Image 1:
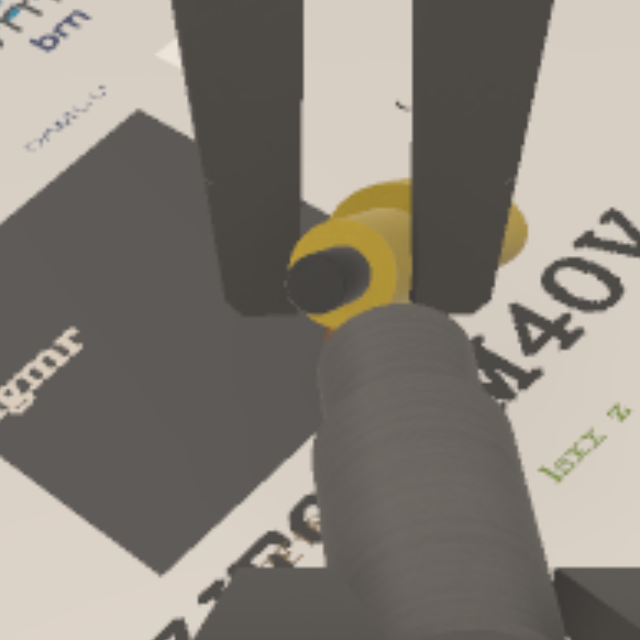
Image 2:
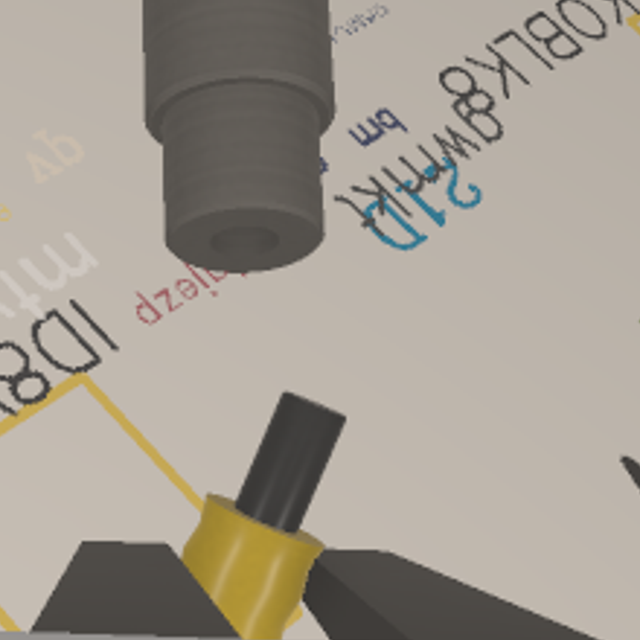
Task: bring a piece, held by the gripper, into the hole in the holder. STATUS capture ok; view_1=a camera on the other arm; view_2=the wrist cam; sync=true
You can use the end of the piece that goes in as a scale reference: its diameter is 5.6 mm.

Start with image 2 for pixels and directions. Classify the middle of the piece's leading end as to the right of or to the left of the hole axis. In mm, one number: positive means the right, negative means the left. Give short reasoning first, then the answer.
Tip at [315, 403], hole at [244, 241]
Gap along the axis ≈ 13.9 mm
Pushed straight in, it lands at [307, 250]
Its miss has a component of 62.0 px to the right
Scale that way ≈ 12.01 px/mm
Offset = 62.0 / 12.01 = 5.2 mm
Answer: +5.2

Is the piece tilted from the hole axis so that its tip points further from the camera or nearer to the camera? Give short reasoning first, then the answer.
If it were straight, the piece would be seen about 69° from end-on
It's seen about 93° from end-on
Its back end leans 93 - 69 = 24° further from the camera, so its tip points nearer to the camera
Answer: Nearer

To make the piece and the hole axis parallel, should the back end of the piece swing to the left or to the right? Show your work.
Tip at [315, 403]
10 mm back along its center line: [267, 514]
If it were straight, that would be at [321, 520]
The difference has a component of 53.9 px to the left
At about 12.52 px/mm, that's 53.9 / 12.52 = 4.3 mm
Its back end leans asin(4.3 / 10) = 25° that way, so its tip points to the right
Answer: Right

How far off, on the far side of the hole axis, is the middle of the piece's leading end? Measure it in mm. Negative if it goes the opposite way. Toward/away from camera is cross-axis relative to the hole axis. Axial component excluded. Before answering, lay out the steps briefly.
Image 2: tip at [315, 403], hole at [244, 241]
Image 1: tip at [315, 284], hole at [395, 364]
Let g be the gap along the axis, d the offset away from image 2's camera, and s the offset to the right in image 2
s ≈ 5.2 mm
In image 2 it looks 13.5 mm out along the axis: 0.9 g + 0.43 d - 0.01 s = 13.5
In image 1 it looks 8.5 mm out along the axis: 0.61 g - 0.72 d + 0.34 s = 8.5
Solving: g = 13.9 mm, d = 2.4 mm
Answer: +2.4
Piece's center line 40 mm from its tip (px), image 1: [406, 250]
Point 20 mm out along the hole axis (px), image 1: [370, 235]
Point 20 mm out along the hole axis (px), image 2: [253, 466]
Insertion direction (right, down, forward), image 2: [0.03, -0.92, 0.40]
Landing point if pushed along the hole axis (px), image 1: [329, 376]

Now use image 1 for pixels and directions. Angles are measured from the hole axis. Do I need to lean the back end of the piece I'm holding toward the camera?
Yes.
